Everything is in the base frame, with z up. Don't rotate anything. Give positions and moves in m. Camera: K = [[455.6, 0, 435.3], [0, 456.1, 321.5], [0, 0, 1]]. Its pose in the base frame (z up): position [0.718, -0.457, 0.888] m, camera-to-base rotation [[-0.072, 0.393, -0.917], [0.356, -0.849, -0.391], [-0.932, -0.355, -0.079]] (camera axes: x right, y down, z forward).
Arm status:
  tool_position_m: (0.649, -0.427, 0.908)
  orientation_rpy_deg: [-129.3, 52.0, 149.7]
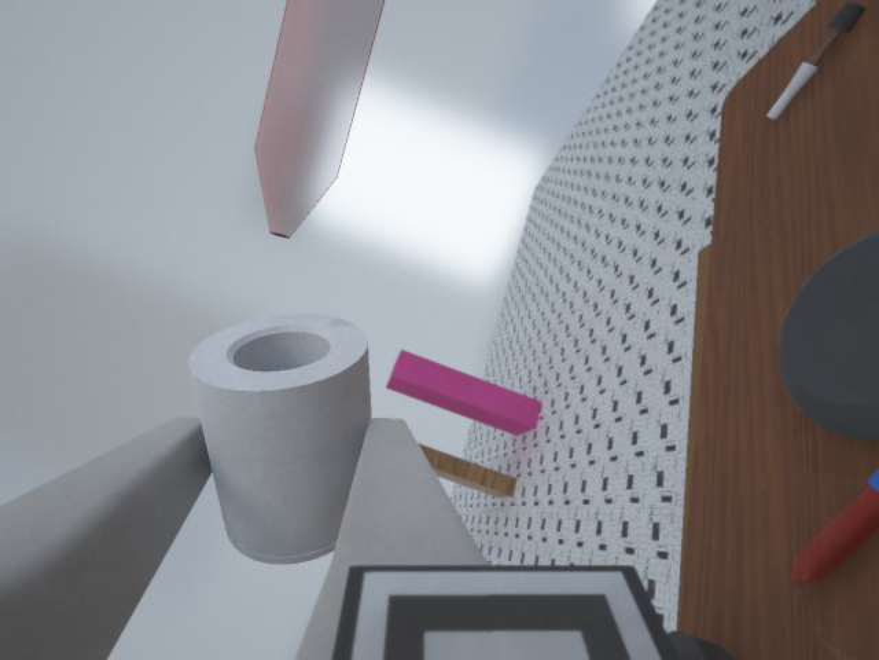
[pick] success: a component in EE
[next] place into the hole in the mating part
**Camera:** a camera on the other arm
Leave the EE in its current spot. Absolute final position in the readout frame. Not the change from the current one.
(0.649, -0.427, 0.908)
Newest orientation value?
[-129.3, 52.0, 149.7]
